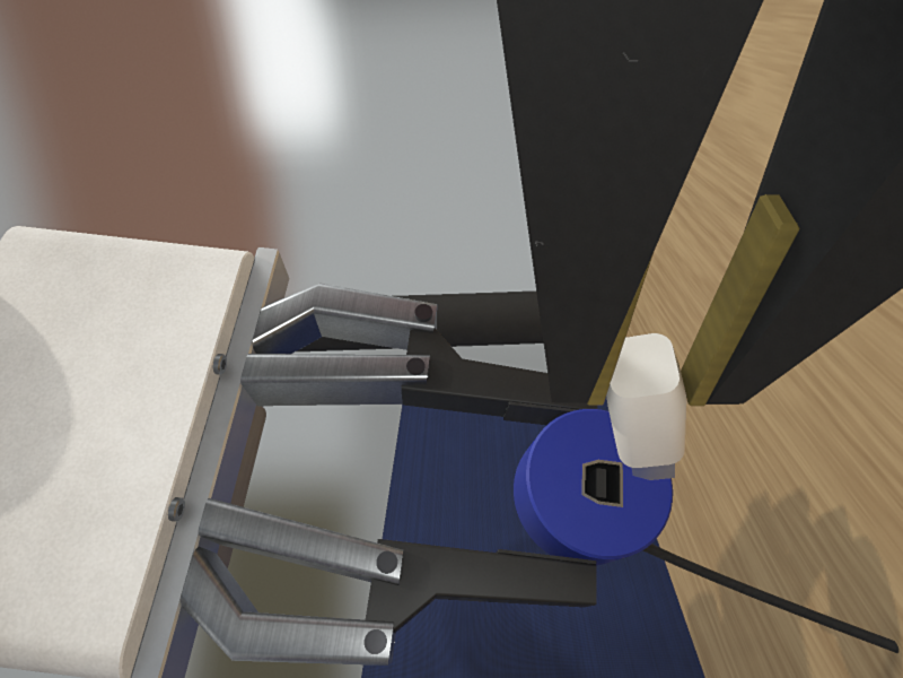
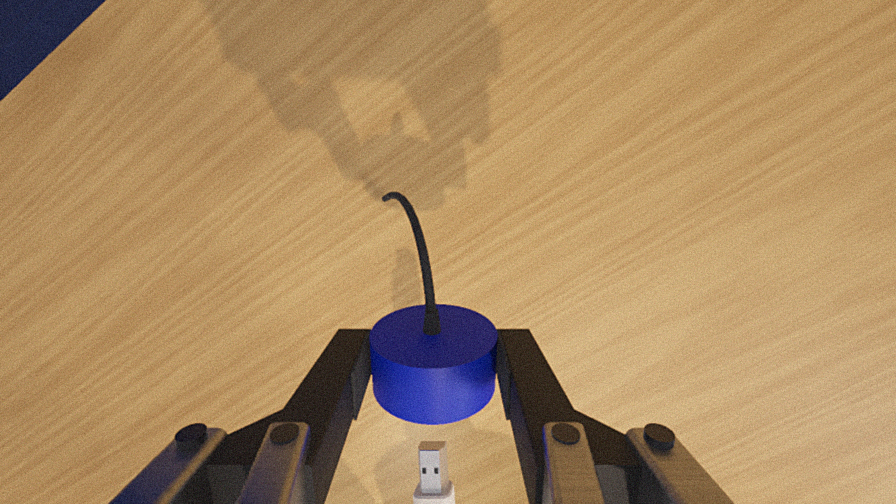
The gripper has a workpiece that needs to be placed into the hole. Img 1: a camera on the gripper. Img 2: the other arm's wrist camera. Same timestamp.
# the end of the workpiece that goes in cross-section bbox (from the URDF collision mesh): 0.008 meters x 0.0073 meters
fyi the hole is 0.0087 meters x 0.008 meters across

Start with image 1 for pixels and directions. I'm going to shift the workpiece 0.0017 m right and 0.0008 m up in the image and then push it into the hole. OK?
Not yet. That move goes the wrong way. Tilt the workpiece's back end 22° right and 6° down in the image, pivoting on its tip. Turn it 7° clockwise, as seen from its back end. Move the workpiece 0.0017 m left and 0.0008 m up in the image. Then guide it straight in.

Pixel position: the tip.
(650, 459)

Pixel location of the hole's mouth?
(602, 482)

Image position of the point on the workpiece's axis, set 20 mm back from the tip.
(646, 417)

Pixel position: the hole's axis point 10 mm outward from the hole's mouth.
(617, 471)

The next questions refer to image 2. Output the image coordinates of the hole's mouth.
(432, 382)

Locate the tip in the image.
(431, 445)

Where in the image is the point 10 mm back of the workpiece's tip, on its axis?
(433, 480)

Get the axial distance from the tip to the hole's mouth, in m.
0.0233

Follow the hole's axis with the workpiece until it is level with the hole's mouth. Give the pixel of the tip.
(430, 378)

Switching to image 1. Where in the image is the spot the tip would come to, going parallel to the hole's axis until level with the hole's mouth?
(610, 485)
